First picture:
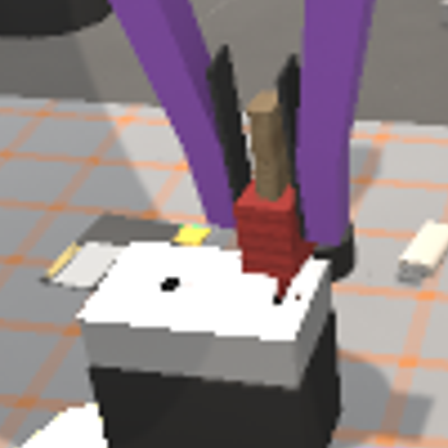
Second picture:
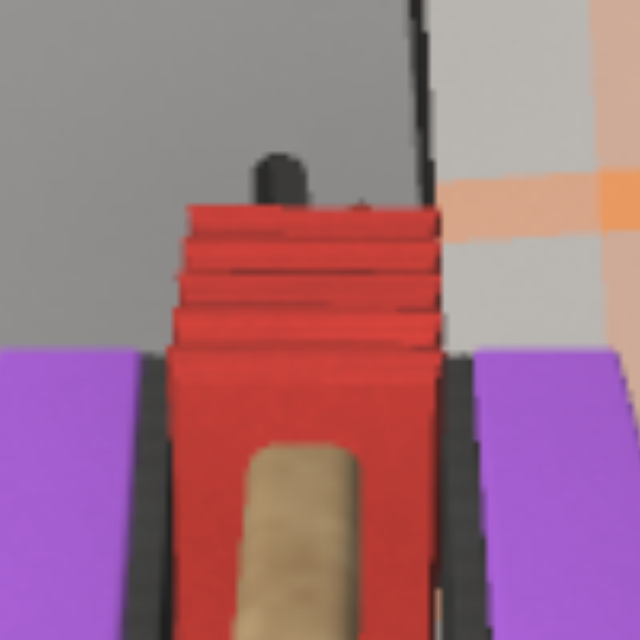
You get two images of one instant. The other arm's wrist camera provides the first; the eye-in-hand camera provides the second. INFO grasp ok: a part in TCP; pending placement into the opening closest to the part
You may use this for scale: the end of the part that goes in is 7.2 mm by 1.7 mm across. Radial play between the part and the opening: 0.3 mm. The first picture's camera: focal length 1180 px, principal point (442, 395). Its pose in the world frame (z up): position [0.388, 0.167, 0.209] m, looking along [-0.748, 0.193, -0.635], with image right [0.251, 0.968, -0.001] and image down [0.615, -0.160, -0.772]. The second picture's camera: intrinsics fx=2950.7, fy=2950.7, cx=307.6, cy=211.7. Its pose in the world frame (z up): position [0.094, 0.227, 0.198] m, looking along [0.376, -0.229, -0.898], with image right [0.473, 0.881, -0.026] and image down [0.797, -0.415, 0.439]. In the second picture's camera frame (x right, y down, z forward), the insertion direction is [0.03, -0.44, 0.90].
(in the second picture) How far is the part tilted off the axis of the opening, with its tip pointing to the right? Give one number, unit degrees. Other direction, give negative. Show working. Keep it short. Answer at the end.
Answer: Tip at (317, 277)
30 mm back along its center line: (302, 575)
If it were straight, that would be at (302, 575)
The difference has a component of 0.0 px to the left
At about 21.65 px/mm, that's 0.0 / 21.65 = 0.0 mm
Its rear end leans asin(0.0 / 30) = 0° that way
So: 0

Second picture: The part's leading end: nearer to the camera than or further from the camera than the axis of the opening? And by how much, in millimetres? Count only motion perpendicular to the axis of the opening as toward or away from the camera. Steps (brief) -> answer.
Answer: The second picture: tip at (317, 277), opening at (283, 222)
The first picture: tip at (284, 289), opening at (279, 295)
Let g be the gap along the axis, d the offset away from the second picture's camera, and s the offset to the right in the second picture
s ≈ 2.1 mm
In the second picture it looks 2.8 mm out along the axis: 0.44 g + 0.9 d - 0.01 s = 2.8
In the first picture it looks 1.4 mm out along the axis: 0.83 g - 0.5 d - 0.25 s = 1.4
Solving: g = 3.3 mm, d = 1.5 mm
So: further, 1.5 mm

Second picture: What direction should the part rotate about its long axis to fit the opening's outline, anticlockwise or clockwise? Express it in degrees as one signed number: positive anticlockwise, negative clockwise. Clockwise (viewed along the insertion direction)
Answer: 4

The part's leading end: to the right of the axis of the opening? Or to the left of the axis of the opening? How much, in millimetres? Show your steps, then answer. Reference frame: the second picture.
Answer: Tip at (317, 277), opening at (283, 222)
Gap along the axis ≈ 3.3 mm
Pushed straight in, it lands at (319, 250)
Its miss has a component of 37.5 px to the right
Scale that way ≈ 17.79 px/mm
Offset = 37.5 / 17.79 = 2.1 mm
So: right, 2.1 mm
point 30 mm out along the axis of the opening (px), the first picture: (267, 182)
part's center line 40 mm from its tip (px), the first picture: (268, 131)
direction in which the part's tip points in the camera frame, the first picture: [0.00, 0.77, 0.64]
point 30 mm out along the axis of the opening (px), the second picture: (261, 505)
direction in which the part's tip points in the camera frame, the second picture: [0.03, -0.44, 0.90]
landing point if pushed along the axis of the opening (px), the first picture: (285, 300)
